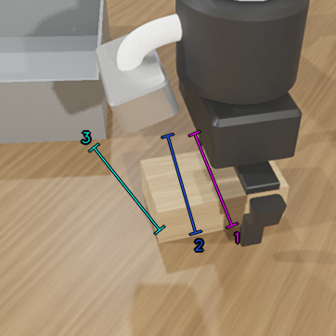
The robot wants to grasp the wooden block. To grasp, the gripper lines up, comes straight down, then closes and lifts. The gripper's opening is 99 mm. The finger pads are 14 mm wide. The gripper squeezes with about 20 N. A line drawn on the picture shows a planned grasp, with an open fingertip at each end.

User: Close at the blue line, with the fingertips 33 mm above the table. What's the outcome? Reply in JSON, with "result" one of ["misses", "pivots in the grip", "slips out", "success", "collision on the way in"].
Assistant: {"result": "misses"}
